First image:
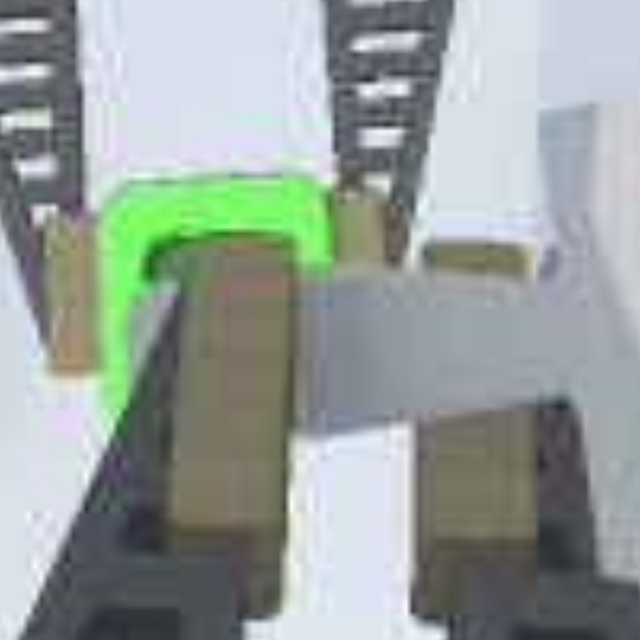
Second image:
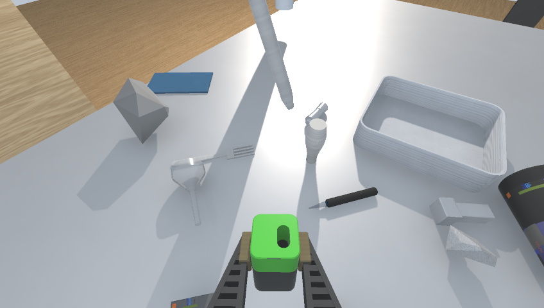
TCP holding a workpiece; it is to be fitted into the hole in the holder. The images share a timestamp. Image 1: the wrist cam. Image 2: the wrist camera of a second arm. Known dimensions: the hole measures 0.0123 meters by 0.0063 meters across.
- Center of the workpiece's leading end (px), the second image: (290, 105)
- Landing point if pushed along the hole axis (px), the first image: (175, 349)
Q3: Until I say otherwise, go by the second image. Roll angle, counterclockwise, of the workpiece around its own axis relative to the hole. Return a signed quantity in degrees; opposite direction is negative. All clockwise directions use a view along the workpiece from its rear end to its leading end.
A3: 2
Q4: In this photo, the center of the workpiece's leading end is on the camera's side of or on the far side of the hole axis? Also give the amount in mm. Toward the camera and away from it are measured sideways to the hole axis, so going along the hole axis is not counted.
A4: 5.0 mm to the far side
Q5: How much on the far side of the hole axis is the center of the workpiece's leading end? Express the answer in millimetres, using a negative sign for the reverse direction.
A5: 5.0
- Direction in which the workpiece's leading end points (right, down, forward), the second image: [0.31, 0.73, 0.61]
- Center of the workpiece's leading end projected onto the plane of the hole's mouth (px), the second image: (283, 227)
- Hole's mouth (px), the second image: (283, 236)
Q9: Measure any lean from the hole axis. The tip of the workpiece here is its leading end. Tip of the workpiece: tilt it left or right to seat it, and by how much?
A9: Left by 18°
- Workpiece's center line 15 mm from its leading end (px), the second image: (275, 58)
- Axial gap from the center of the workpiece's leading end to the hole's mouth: 68.4 mm
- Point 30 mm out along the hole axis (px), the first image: (162, 291)
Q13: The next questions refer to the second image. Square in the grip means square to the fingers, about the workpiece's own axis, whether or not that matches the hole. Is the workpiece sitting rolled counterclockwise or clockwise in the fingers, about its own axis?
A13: Counterclockwise
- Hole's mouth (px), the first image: (175, 295)
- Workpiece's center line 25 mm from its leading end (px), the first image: (246, 352)
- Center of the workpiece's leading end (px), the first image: (139, 357)
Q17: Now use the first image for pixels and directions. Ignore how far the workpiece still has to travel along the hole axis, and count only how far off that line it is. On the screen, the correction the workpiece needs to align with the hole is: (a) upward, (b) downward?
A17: (a) upward
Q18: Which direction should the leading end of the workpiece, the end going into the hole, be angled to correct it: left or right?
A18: right
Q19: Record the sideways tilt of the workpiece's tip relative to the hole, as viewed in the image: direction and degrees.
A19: Left, 18°
